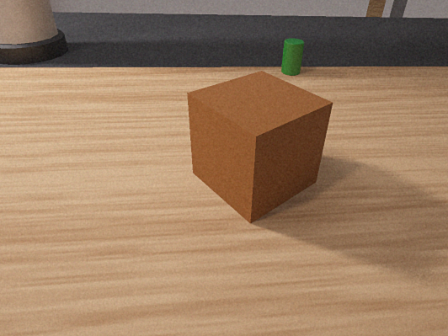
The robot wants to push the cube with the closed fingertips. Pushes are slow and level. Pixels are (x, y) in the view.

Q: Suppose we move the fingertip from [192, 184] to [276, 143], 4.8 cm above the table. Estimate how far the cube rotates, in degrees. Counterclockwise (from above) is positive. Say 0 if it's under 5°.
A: 28
